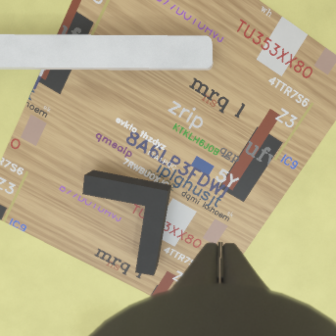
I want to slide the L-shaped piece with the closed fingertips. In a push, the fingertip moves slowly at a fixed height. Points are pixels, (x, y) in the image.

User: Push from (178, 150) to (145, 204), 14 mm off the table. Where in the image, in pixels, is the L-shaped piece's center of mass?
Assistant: (140, 213)

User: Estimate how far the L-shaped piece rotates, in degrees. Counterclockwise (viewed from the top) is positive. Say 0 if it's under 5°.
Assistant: 0
